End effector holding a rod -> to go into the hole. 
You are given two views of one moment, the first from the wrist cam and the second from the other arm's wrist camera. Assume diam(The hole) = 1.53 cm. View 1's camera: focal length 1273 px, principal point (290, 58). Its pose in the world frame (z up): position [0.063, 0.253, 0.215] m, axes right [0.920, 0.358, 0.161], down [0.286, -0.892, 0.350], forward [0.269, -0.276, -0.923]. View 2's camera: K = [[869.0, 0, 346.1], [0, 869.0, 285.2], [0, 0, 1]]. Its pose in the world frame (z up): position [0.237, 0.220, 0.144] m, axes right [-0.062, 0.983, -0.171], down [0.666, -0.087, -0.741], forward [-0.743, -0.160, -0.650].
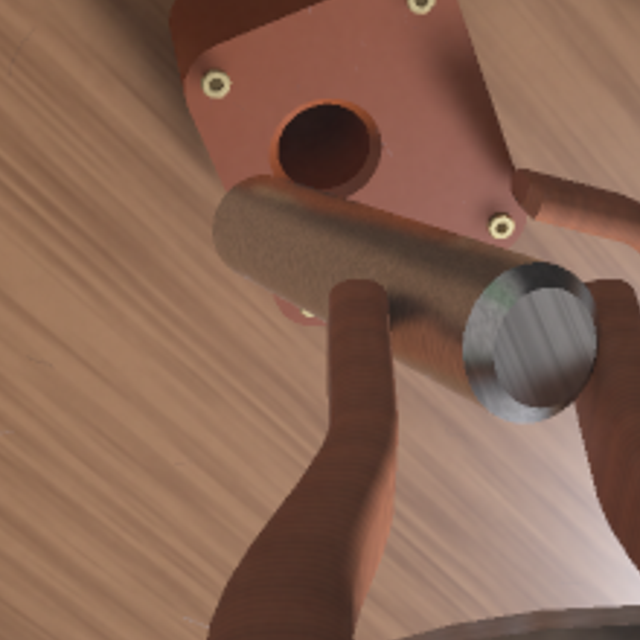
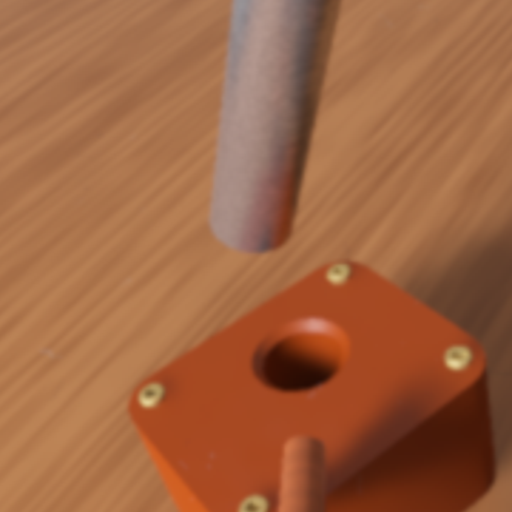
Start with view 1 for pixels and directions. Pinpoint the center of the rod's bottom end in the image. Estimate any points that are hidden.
(257, 224)

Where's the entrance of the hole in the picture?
(325, 151)

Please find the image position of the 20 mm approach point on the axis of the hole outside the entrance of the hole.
(351, 208)

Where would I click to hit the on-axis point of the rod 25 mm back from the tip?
(327, 255)

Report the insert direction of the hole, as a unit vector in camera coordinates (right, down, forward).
[-0.16, -0.35, 0.92]

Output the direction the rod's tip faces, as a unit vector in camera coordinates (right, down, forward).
[-0.38, -0.03, 0.92]

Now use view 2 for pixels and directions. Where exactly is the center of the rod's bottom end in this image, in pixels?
(250, 229)

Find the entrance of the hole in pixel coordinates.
(300, 354)

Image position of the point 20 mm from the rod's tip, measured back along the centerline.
(264, 145)

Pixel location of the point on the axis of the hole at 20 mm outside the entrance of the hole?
(276, 272)

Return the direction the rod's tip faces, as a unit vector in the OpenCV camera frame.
[-0.19, 0.64, 0.74]

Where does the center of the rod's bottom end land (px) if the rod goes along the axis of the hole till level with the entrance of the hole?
(275, 310)

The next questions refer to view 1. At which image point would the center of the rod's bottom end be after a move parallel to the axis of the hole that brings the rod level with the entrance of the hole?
(239, 165)

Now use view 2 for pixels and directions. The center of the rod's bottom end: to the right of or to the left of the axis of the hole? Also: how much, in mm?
2.1 mm left

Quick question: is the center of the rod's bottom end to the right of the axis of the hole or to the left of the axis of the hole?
left

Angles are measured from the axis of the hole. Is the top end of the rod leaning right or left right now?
Right

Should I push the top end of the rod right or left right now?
Left

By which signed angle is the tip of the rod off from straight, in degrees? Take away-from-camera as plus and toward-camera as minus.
+13°

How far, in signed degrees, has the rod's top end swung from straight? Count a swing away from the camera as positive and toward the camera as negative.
-13°

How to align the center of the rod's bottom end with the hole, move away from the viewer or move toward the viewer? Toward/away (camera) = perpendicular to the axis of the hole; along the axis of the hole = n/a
toward

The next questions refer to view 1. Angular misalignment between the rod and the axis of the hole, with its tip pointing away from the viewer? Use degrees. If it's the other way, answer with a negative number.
13

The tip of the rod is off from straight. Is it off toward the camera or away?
away

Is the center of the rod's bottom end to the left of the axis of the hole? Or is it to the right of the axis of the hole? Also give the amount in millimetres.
13.7 mm left

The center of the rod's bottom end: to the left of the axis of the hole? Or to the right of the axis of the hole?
left
